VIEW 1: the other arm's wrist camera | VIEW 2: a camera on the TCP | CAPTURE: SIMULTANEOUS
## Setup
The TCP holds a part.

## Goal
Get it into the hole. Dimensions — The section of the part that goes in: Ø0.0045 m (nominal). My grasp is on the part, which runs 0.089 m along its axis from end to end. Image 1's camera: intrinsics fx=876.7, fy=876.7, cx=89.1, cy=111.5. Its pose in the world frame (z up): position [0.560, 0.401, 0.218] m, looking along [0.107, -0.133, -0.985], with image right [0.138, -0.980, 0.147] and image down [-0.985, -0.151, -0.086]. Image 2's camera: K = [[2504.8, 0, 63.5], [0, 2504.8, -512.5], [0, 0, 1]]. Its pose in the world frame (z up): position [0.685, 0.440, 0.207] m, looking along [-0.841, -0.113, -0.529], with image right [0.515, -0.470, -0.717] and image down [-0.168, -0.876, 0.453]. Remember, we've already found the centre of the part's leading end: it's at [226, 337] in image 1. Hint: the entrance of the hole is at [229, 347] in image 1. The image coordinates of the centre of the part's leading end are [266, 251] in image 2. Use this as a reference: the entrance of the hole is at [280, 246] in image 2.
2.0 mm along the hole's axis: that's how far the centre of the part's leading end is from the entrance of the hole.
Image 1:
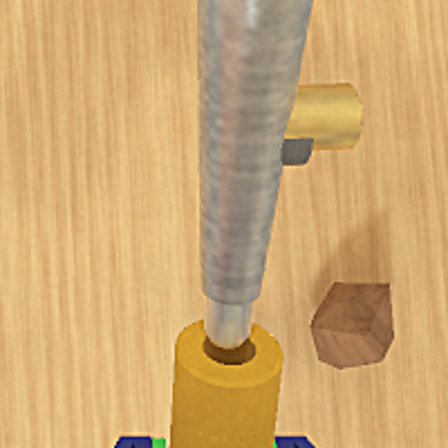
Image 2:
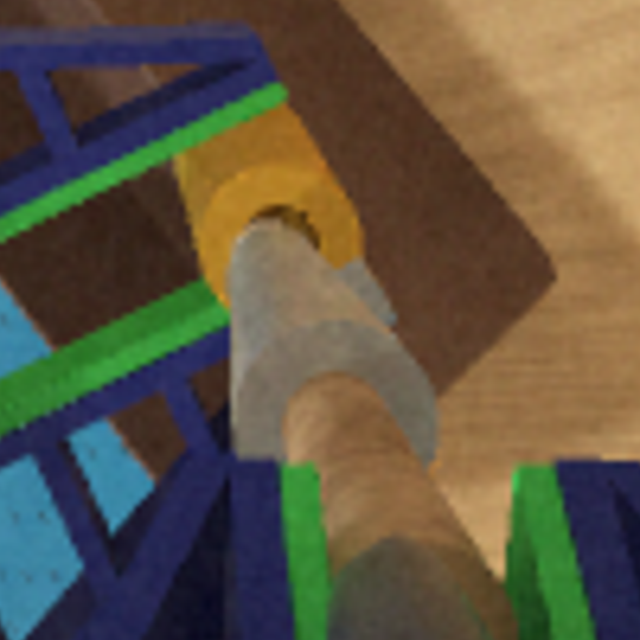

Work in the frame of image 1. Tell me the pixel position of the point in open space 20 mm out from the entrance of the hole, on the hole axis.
[244, 166]

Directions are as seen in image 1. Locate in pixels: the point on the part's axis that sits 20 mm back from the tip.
[241, 152]

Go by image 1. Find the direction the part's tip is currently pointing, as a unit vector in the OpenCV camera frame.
[0.00, 0.91, 0.41]

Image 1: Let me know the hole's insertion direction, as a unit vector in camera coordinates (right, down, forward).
[0.00, 0.91, 0.41]

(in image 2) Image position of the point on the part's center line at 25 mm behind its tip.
[305, 350]

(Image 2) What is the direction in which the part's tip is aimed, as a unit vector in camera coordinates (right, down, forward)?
[0.00, 0.09, 1.00]

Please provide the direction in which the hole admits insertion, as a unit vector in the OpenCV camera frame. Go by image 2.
[0.00, 0.09, 1.00]

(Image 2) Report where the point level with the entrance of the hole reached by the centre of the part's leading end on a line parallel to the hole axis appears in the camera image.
[263, 245]

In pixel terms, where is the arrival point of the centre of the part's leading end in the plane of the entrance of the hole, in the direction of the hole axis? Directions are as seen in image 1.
[225, 353]

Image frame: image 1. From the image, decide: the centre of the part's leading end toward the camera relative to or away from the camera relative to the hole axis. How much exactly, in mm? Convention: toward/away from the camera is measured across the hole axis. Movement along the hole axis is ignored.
1.1 mm toward

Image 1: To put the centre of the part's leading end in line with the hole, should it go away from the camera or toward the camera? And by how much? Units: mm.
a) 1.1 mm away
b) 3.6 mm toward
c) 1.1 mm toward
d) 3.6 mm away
a
